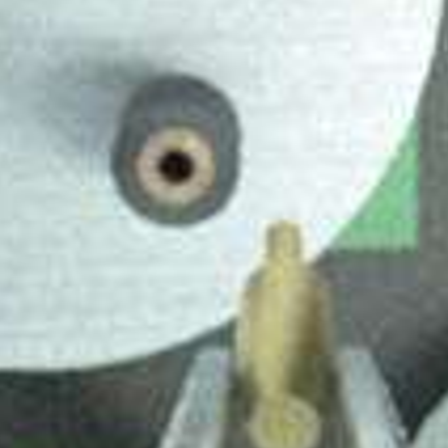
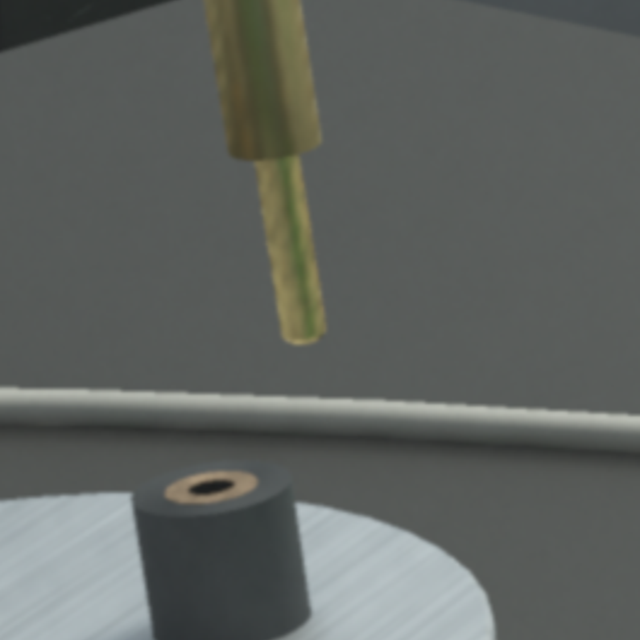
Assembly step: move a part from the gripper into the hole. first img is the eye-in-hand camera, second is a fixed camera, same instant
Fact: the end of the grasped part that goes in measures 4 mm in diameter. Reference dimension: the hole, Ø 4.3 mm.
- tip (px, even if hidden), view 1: (283, 235)
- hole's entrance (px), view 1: (176, 166)
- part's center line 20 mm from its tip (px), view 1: (284, 308)
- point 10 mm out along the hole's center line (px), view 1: (171, 195)
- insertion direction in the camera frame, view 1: [-0.04, -0.41, 0.91]
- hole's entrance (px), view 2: (211, 487)
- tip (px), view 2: (305, 339)
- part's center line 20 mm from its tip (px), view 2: (271, 125)
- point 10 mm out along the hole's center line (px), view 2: (194, 380)
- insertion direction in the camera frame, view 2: [0.10, 0.94, 0.33]
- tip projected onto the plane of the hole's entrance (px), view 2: (320, 447)
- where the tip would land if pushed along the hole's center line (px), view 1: (281, 204)
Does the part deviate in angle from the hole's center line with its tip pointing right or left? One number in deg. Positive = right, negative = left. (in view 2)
1
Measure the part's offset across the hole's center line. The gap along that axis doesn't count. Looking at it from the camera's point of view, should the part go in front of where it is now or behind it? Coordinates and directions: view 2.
front
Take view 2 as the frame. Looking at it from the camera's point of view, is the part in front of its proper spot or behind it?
behind
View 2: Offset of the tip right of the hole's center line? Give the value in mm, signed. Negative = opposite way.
10
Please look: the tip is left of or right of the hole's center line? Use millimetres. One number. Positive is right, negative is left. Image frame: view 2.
10
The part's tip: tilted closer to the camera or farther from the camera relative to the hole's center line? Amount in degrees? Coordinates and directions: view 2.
1° farther
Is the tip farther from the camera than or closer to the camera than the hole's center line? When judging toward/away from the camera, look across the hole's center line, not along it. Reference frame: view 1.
farther
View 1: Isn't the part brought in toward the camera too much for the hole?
No
